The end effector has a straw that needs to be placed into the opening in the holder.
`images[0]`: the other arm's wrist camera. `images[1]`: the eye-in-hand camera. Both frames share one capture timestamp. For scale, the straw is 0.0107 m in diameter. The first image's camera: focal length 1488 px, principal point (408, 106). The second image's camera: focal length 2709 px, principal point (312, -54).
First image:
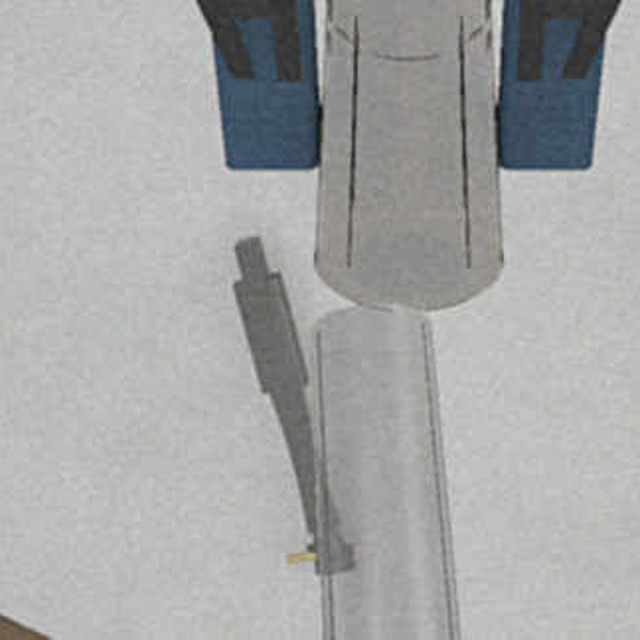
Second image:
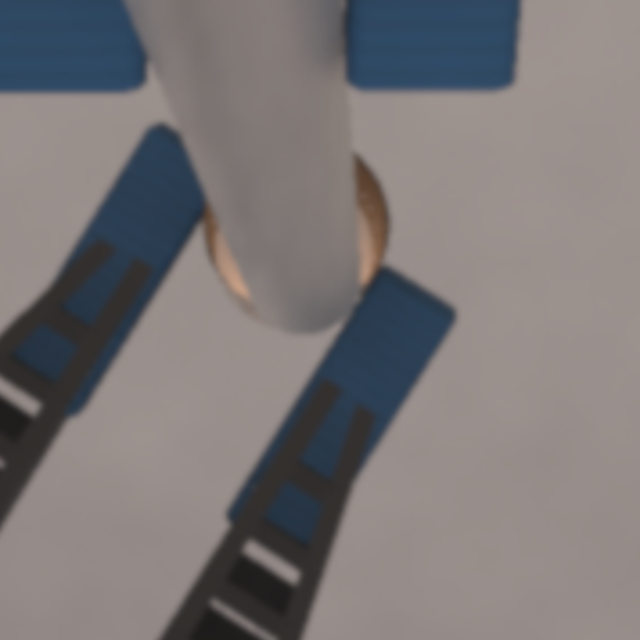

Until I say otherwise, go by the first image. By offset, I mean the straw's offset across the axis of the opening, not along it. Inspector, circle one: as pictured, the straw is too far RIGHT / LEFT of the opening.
Left
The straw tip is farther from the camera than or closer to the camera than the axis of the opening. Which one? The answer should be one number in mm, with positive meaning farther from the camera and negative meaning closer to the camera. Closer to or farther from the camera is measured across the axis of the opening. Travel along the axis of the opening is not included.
-4
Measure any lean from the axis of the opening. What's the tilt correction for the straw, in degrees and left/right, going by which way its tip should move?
5° right
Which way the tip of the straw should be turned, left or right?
It should be turned to the right.
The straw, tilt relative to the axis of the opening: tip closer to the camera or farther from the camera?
Closer
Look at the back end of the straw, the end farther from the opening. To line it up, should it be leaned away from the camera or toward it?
Toward it
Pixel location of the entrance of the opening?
(408, 266)
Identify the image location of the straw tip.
(370, 331)
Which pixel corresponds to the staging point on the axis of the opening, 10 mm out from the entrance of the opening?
(408, 362)
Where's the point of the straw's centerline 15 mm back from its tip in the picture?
(382, 497)
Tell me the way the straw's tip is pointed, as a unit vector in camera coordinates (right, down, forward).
[-0.08, -0.82, 0.57]
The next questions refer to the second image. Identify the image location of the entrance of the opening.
(296, 224)
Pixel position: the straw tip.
(303, 276)
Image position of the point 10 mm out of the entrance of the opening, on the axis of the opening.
(297, 217)
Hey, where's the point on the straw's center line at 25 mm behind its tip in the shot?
(294, 238)
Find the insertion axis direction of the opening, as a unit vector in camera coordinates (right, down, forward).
[-0.01, 0.16, 0.99]
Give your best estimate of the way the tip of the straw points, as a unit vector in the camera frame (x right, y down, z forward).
[0.03, 0.24, 0.97]
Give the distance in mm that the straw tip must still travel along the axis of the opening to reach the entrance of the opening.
9 mm
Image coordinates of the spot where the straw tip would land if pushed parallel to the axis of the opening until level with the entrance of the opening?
(302, 280)
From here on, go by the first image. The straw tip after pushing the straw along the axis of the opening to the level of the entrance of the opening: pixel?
(372, 242)
